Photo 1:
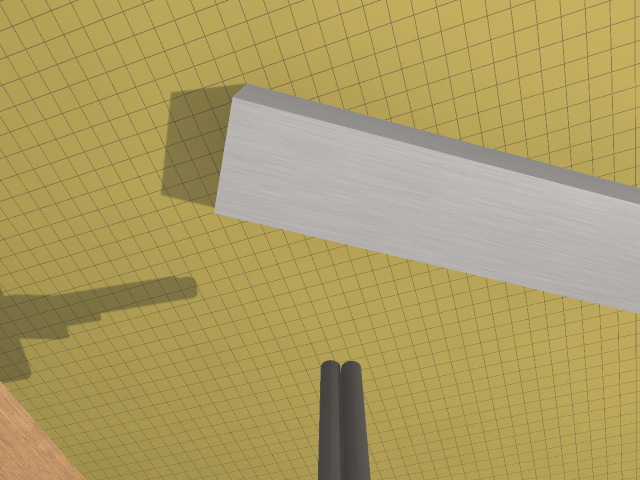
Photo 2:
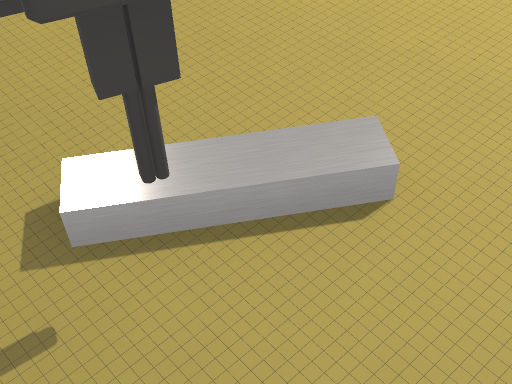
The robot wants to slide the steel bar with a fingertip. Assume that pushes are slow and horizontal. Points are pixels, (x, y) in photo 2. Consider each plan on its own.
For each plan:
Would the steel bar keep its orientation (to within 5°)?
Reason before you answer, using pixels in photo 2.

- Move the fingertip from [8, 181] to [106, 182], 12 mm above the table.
Center of mass: [230, 179]
The line of the push goes through the center of mass.
That leaves almost no lever to turn it.
Answer: Yes

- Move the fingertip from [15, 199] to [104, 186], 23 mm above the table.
Center of mass: [230, 179]
Looking along the push, its line passes 1 mm left of the center of mass.
That leaves almost no lever to turn it.
Answer: Yes

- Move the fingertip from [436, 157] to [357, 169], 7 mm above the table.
Center of mass: [230, 179]
The line of the push goes through the center of mass.
That leaves almost no lever to turn it.
Answer: Yes

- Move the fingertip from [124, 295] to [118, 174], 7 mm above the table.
Center of mass: [230, 179]
Looking along the push, its line passes 68 mm left of the center of mass.
Pushing on the left turns it clockwise.
Answer: No

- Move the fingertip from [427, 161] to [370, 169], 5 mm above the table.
Center of mass: [230, 179]
Looking along the push, its line passes 1 mm right of the center of mass.
That leaves almost no lever to turn it.
Answer: Yes
